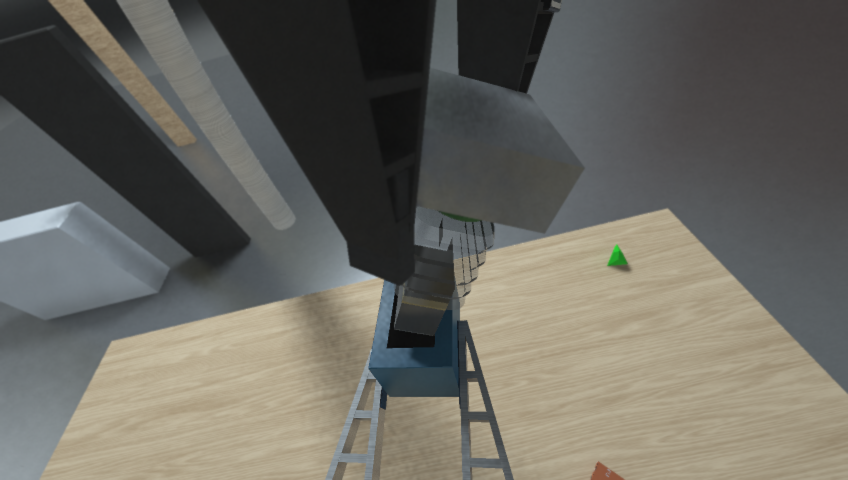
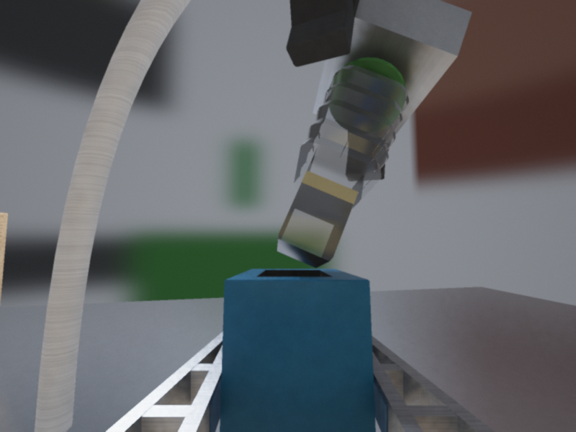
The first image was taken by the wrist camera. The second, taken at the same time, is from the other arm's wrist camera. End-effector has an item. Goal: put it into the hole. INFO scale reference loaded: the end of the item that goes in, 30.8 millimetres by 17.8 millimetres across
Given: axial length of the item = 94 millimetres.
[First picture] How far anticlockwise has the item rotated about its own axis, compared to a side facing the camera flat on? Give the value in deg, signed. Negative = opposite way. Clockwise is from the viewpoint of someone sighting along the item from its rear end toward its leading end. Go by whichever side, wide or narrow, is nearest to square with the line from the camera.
11.9

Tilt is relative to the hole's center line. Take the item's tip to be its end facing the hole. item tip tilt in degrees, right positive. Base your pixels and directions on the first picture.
-24.4

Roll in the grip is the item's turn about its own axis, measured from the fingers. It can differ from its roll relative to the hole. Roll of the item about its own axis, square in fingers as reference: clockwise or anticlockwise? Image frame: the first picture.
Anticlockwise
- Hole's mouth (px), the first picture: [413, 313]
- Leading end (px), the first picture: [415, 306]
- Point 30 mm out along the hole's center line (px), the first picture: [398, 275]
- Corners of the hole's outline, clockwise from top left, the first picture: [395, 284], [437, 282], [434, 347], [386, 348]
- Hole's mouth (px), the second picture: [293, 272]
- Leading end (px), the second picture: [299, 255]
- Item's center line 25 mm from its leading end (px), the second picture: [325, 193]
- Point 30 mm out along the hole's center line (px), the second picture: [293, 188]
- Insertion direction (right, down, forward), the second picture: [0.00, 0.99, -0.15]
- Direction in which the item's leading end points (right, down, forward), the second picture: [-0.39, 0.88, -0.26]
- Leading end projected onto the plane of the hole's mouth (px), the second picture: [299, 272]
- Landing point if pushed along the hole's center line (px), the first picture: [417, 312]

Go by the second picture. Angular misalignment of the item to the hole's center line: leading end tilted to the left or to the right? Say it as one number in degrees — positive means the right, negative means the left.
-23.0

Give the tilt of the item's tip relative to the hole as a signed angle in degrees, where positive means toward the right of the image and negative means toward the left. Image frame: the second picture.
-23.0°
